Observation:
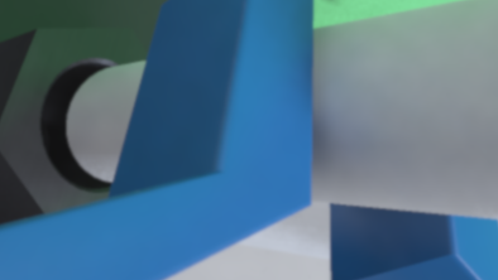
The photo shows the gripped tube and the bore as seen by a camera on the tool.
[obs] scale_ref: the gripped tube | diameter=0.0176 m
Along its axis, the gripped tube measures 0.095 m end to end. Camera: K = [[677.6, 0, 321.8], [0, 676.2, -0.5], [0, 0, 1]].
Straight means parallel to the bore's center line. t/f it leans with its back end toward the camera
true
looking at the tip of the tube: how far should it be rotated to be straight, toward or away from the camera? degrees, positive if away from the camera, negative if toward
-15°
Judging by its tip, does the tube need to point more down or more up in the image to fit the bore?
down
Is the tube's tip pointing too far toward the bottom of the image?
No
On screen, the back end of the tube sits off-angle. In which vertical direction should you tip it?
Up
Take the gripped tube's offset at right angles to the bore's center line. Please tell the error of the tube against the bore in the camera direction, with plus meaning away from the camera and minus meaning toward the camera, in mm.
+1 mm
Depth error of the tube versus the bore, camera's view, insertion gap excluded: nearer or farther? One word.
farther
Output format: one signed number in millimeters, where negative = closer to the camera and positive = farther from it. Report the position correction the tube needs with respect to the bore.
-1
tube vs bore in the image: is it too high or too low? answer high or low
low
